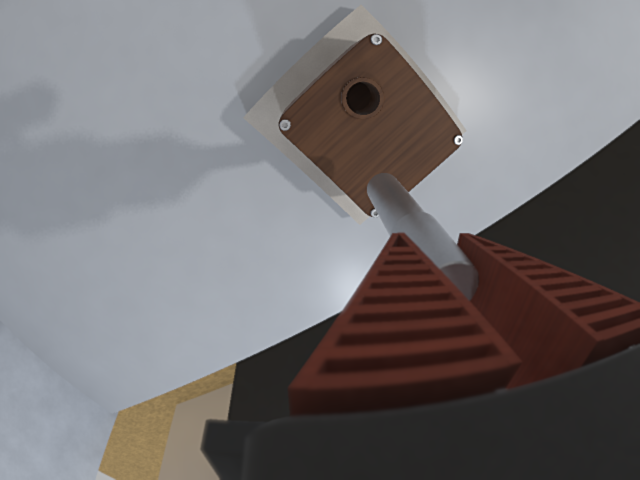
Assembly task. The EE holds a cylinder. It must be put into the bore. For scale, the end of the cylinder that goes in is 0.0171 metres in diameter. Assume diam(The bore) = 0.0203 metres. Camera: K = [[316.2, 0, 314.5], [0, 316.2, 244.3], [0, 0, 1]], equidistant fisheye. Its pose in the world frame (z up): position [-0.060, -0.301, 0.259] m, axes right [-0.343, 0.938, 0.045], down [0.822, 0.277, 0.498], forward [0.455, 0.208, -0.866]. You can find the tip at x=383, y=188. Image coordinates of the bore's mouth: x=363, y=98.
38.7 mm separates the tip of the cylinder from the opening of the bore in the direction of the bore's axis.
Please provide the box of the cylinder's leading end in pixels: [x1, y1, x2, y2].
[366, 173, 399, 204]
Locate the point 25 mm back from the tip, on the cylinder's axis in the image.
x=396, y=208
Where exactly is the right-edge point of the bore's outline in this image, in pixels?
x=380, y=99
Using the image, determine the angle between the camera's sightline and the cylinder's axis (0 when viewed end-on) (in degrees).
24 degrees
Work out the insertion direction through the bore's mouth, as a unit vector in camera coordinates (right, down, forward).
[-0.04, -0.50, 0.87]
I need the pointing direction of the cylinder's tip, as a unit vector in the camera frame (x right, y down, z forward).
[-0.04, -0.50, 0.87]
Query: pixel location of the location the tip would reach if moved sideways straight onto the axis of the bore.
x=378, y=103
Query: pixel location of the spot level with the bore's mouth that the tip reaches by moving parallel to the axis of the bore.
x=368, y=167
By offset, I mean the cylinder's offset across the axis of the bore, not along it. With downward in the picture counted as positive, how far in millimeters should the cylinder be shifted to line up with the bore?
-43.1 mm
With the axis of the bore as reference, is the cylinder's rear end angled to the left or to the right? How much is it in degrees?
0 degrees
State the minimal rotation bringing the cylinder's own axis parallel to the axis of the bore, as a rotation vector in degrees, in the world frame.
[0, 0, 0]
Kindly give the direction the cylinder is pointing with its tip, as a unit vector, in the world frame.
[0.00, 0.00, -1.00]
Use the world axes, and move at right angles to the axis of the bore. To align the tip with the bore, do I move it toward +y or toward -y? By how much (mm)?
-y, 19.4 mm
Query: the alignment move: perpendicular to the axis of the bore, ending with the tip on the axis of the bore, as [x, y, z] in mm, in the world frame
[-38.7, -19.4, 0.0]
